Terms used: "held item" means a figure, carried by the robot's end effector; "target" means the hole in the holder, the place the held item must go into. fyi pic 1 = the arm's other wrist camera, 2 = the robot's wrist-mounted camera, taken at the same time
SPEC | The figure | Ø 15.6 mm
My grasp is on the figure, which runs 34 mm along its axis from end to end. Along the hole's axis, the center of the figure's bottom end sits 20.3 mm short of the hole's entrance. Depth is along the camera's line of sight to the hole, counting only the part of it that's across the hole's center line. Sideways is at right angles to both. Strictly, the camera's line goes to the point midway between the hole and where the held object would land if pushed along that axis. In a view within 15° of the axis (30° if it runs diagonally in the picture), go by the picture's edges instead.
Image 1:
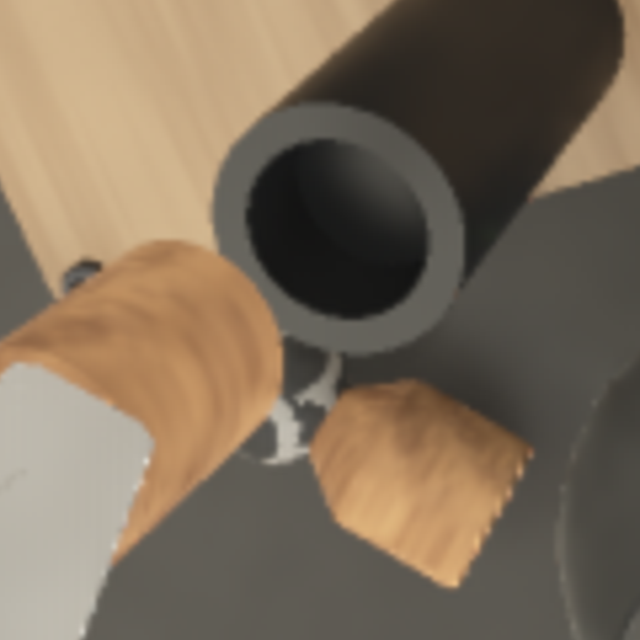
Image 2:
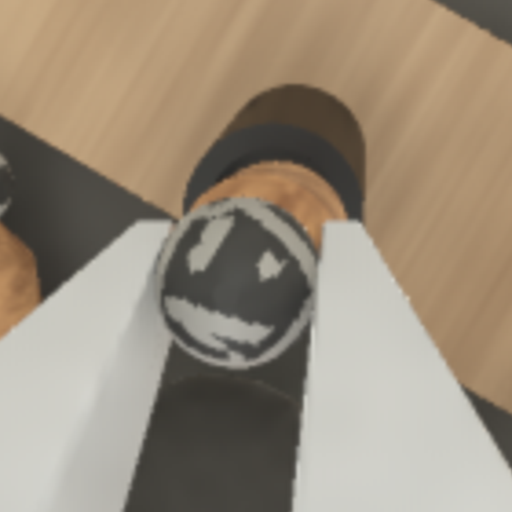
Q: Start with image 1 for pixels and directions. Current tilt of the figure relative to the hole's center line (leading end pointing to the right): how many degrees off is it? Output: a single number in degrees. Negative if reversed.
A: 5

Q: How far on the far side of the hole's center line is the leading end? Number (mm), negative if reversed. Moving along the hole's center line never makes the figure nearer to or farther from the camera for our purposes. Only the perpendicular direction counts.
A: -1.8

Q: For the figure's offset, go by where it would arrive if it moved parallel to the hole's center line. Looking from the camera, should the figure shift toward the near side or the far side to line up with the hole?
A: Far side

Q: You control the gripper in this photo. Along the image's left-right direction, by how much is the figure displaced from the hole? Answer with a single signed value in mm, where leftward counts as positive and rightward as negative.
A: +2.4 mm

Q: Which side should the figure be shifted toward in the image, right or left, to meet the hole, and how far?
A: Right, 2.4 mm

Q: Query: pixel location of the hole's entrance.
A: (336, 230)

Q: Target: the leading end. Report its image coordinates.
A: (191, 339)

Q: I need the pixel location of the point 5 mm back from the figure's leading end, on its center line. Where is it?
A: (144, 378)

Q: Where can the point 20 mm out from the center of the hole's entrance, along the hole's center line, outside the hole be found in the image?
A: (204, 374)

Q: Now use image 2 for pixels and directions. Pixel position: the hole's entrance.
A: (273, 213)

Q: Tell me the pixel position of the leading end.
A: (275, 235)

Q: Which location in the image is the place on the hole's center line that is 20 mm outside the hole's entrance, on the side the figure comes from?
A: (257, 255)

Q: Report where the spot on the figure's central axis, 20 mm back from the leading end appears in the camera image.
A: (250, 266)

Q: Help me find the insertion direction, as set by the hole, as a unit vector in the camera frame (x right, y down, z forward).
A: [0.00, -0.03, 1.00]

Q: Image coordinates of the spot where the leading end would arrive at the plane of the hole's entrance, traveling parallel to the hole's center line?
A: (289, 195)

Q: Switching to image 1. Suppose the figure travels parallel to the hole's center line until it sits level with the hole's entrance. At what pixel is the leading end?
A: (328, 197)

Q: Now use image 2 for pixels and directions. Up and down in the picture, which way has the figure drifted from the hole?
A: Up

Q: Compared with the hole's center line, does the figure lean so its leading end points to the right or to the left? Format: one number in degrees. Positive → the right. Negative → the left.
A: 2
